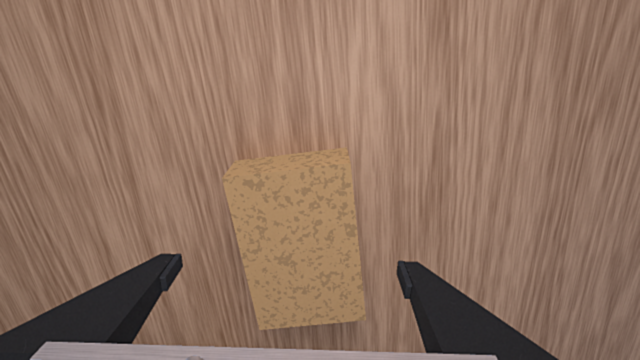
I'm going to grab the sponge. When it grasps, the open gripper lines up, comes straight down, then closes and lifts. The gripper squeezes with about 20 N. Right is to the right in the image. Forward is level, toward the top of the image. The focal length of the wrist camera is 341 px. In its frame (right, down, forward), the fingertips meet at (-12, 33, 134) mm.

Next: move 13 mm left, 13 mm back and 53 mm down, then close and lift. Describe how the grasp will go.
A finger hits the sponge on the way in.

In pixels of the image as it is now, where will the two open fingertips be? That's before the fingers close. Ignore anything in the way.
(199, 222) and (351, 227)

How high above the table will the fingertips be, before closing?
14 mm
